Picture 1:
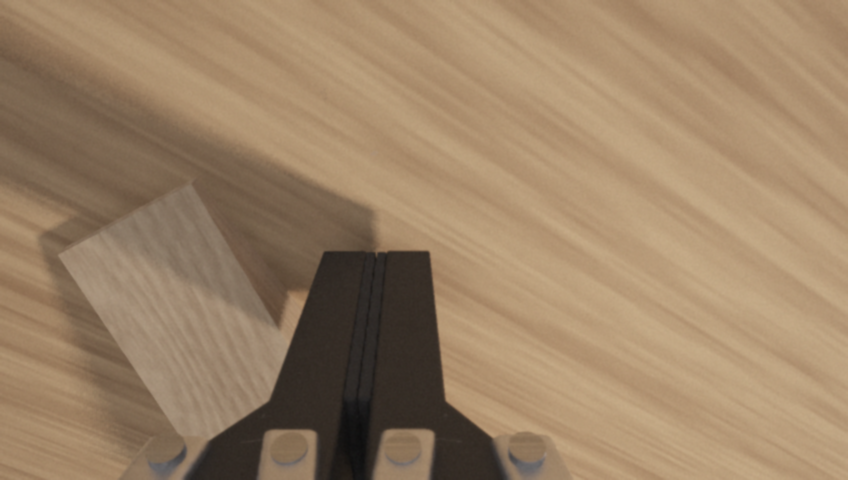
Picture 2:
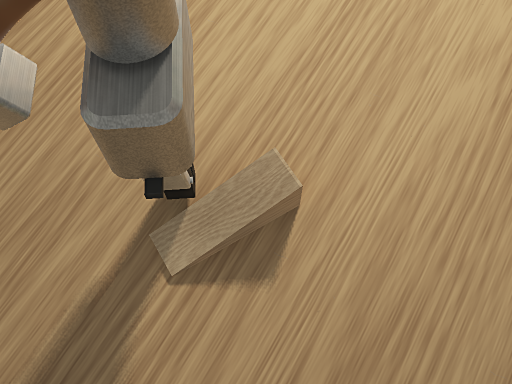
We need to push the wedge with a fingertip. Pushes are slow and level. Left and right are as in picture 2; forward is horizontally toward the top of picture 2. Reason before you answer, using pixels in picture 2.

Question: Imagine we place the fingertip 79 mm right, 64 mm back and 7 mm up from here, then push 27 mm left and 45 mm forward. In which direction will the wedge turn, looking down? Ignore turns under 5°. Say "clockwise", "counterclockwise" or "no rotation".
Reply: Center of mass: [242, 204]
Path: [294, 267] to [253, 205]
Looking along the push, its line passes 6 mm right of the center of mass.
Pushing on the right turns it counterclockwise.
Answer: counterclockwise
